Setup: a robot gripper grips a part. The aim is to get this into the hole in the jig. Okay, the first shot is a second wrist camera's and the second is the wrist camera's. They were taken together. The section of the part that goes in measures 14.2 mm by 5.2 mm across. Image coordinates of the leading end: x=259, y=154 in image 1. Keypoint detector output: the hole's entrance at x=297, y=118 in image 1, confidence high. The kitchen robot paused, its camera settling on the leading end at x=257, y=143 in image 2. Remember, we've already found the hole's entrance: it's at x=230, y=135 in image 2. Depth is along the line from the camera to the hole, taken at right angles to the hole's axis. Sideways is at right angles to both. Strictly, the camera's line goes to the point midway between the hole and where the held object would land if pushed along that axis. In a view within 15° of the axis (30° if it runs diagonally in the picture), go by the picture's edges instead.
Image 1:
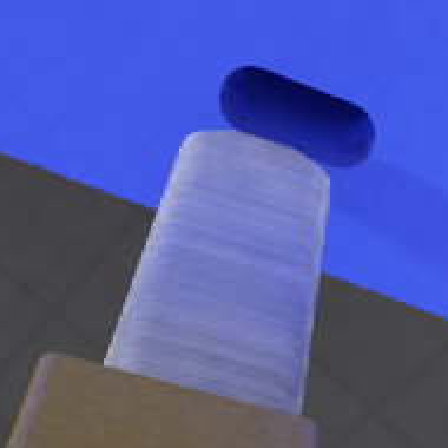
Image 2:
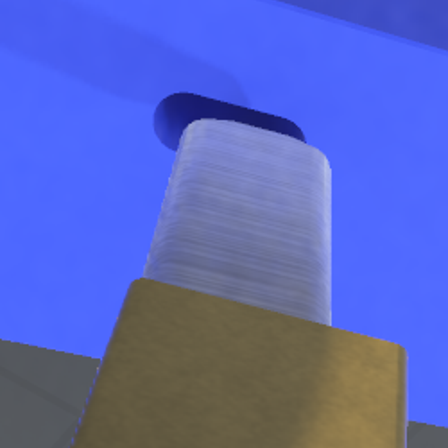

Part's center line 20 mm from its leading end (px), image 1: x=234, y=260
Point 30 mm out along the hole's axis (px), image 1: x=243, y=238
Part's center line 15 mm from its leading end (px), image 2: x=249, y=204
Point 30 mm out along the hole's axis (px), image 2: x=231, y=294
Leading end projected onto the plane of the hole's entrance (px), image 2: x=256, y=118
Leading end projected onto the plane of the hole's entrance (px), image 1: x=269, y=134

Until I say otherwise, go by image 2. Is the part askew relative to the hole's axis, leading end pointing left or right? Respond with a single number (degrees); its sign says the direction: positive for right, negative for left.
4

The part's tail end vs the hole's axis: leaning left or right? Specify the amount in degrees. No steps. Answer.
4° left

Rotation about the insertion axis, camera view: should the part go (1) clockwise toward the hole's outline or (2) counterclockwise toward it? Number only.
1

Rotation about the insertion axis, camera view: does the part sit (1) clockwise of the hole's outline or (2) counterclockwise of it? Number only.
2

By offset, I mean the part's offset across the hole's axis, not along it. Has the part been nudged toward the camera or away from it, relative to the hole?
Toward it

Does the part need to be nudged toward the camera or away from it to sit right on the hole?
Away from it

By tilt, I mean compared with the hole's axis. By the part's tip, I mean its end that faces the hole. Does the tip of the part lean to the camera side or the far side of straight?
It leans to the far side, by 6°.

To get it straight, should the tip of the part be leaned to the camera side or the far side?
Lean it 6° to the camera side.

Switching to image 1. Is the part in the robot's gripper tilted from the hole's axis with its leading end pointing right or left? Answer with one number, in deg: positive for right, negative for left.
-5

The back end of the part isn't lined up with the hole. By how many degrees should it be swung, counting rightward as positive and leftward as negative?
-5°

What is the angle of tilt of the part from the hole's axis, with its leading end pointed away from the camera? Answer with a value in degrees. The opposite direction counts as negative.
-4

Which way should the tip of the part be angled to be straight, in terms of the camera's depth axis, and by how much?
Away from the camera, 4°
